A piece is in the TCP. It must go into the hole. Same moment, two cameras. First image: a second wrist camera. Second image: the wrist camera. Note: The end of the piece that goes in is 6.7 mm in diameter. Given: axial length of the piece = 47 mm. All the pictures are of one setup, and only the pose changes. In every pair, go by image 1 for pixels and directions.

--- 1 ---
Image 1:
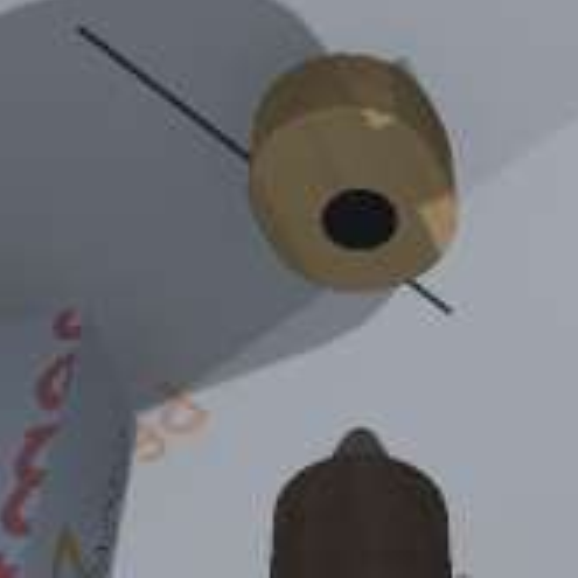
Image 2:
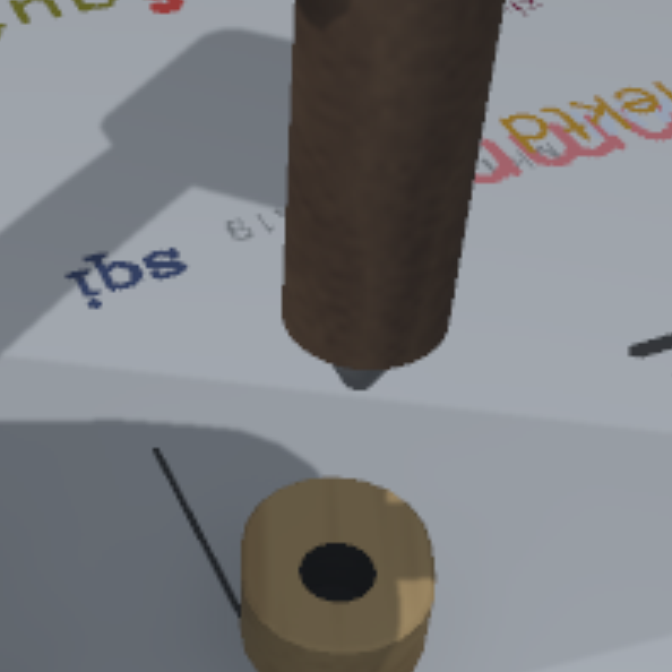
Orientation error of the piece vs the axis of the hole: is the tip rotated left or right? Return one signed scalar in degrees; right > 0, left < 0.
0
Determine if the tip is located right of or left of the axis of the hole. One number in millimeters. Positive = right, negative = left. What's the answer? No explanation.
0.0

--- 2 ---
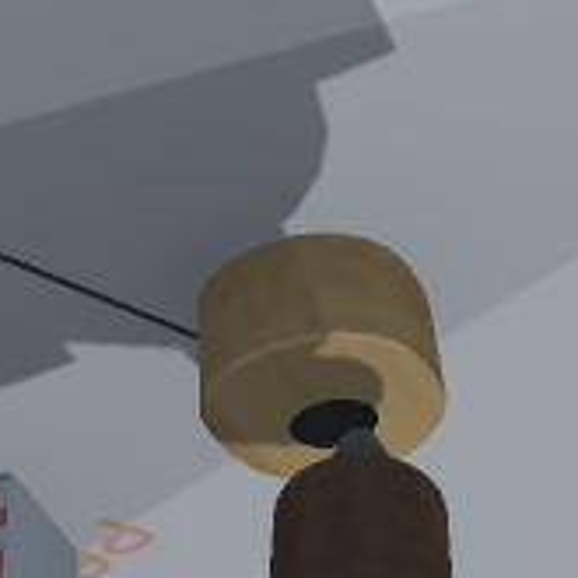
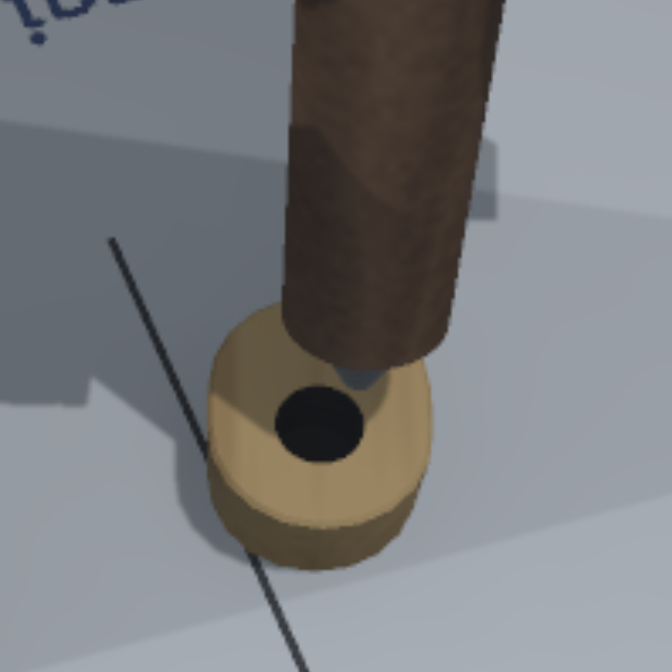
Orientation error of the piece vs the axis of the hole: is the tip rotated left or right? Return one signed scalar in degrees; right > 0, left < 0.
6
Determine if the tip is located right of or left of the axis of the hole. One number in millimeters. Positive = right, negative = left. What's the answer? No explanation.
2.0

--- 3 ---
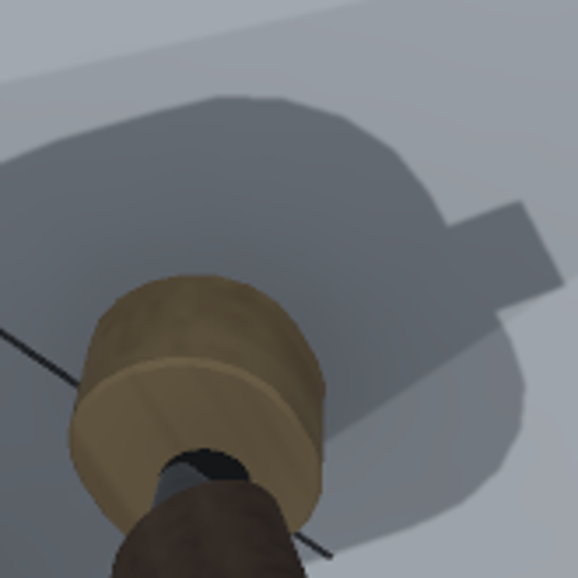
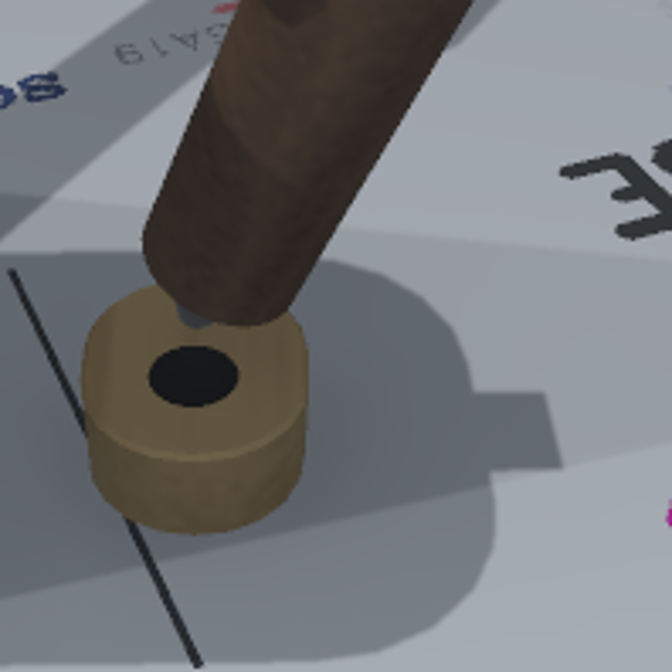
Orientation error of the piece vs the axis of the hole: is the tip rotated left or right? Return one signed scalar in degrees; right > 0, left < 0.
-22
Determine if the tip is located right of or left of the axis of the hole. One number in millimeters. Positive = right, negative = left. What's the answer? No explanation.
-2.4
